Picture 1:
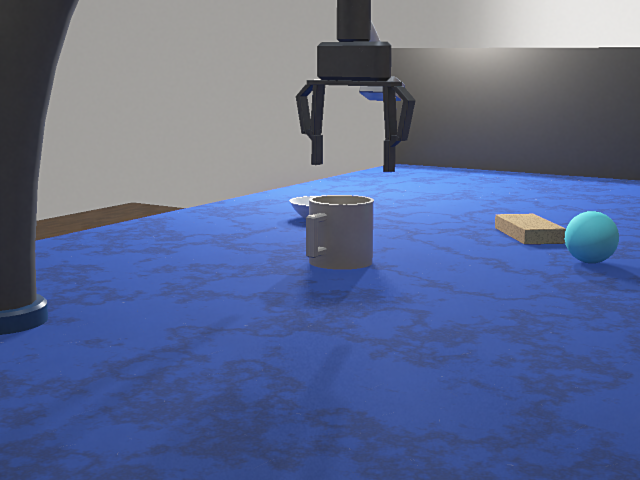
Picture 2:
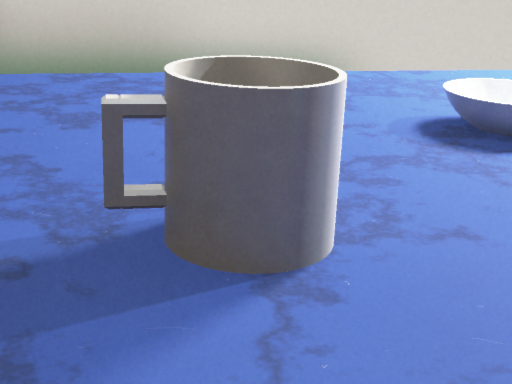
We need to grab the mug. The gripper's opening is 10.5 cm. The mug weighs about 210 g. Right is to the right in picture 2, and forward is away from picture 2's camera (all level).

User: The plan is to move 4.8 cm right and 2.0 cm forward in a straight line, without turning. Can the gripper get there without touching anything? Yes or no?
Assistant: Yes
